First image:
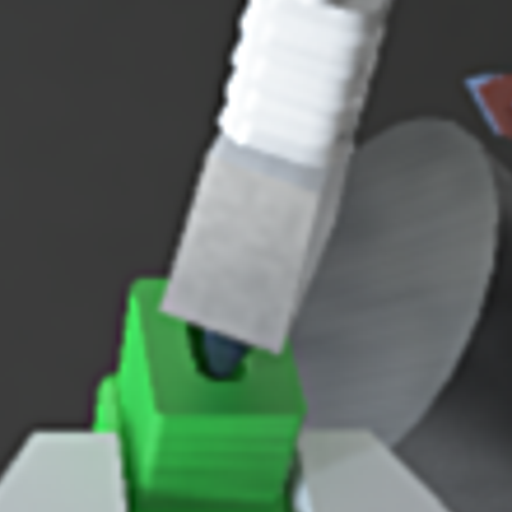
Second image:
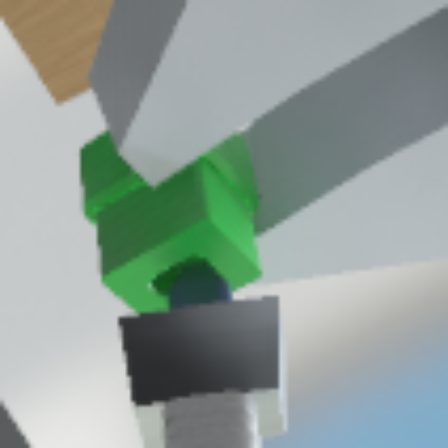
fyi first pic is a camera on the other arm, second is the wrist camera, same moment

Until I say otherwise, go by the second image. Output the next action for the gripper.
Swing the grasped part's tail end 2° right and 2° farther from the camera, pivoting on its tip. Roll it 26° counterclockwise, as seen from its tail end. Shift the grasped part 2 mm left and 1 mm farther from the camera. Then guide it straight in.
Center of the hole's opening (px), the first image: (217, 345)
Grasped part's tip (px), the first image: (225, 363)
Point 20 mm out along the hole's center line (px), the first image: (257, 138)
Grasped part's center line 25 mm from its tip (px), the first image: (297, 94)
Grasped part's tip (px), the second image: (197, 269)
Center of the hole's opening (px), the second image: (182, 277)
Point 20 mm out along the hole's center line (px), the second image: (198, 412)
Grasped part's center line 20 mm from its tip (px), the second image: (208, 399)
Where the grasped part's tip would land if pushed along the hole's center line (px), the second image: (197, 267)
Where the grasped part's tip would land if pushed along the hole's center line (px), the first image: (224, 365)
